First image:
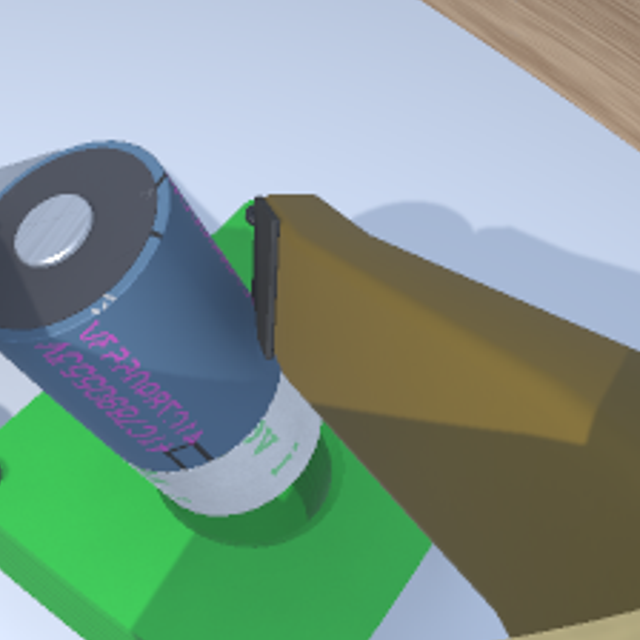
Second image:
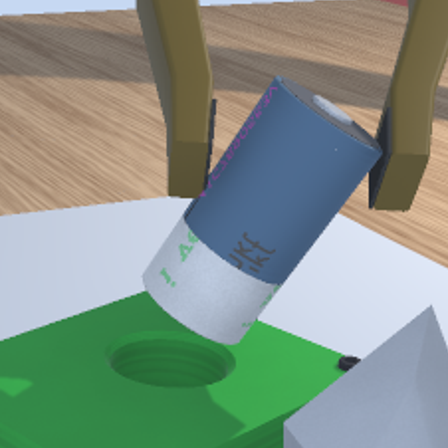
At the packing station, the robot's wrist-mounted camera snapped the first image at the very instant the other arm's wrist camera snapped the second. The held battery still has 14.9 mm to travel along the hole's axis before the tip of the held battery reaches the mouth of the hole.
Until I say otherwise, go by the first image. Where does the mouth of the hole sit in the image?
(248, 460)

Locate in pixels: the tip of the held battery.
(234, 431)

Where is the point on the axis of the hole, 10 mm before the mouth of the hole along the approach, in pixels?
(254, 435)

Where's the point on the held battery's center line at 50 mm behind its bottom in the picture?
(96, 279)

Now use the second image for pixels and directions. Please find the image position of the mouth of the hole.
(169, 357)

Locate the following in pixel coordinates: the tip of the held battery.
(191, 307)

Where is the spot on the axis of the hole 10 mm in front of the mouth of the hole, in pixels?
(172, 325)

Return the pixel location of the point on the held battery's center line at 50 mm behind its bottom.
(303, 151)

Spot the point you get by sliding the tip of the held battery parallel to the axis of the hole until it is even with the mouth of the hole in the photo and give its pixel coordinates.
(185, 356)

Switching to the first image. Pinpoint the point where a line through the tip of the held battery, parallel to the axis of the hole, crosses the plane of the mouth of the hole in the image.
(225, 469)

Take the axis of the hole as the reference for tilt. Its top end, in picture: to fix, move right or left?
right

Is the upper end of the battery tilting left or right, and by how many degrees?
Left, 27 degrees

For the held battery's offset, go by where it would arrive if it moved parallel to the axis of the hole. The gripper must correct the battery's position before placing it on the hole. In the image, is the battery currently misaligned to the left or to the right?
To the left

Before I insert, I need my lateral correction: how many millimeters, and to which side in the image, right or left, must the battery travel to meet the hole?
4 mm, right

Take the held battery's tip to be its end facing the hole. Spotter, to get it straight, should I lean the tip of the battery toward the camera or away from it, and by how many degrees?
Toward the camera, 10°

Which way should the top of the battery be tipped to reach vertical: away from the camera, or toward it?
away

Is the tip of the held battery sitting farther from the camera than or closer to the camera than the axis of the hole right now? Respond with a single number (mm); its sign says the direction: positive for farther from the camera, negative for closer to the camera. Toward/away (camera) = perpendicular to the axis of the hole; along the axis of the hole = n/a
-3

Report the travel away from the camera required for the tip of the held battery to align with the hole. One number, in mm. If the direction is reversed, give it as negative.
3
